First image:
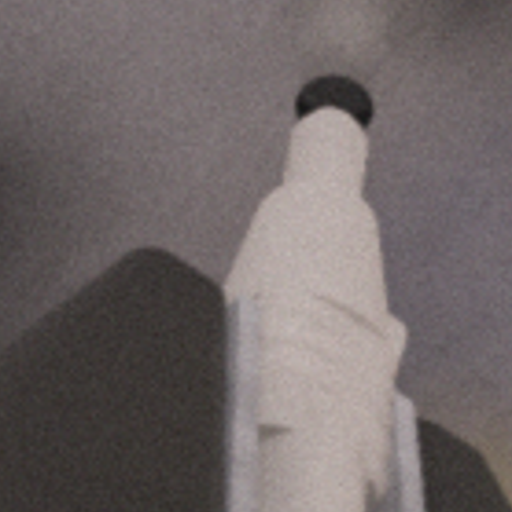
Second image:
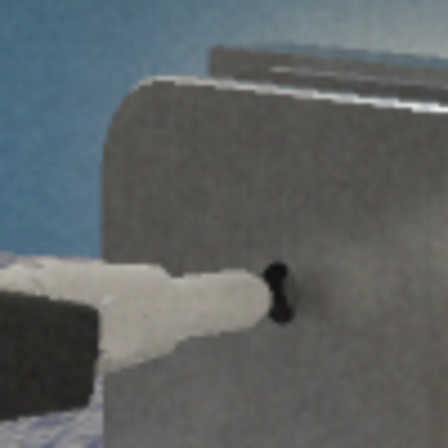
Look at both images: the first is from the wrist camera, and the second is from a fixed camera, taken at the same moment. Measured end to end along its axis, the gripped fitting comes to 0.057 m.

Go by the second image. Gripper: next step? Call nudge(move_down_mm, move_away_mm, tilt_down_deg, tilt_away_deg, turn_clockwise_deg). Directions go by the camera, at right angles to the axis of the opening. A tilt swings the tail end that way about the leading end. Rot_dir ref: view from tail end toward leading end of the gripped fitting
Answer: nudge(-0.1, 0.0, 0, 0, 0)
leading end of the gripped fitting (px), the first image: (330,127)
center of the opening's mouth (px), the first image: (334,108)
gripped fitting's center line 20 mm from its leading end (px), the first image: (305,303)
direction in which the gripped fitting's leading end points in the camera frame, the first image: [0.09, -0.65, 0.75]
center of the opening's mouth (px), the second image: (279,293)
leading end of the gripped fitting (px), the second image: (259,297)
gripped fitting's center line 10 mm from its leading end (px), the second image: (174,308)
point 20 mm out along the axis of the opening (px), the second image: (109,315)
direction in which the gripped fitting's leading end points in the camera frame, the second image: [0.80, -0.09, 0.59]
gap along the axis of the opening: 2.5 mm
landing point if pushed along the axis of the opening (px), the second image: (279,294)
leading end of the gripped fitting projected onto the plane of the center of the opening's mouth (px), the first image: (333,109)

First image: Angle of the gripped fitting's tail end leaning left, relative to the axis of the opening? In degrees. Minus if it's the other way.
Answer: 0
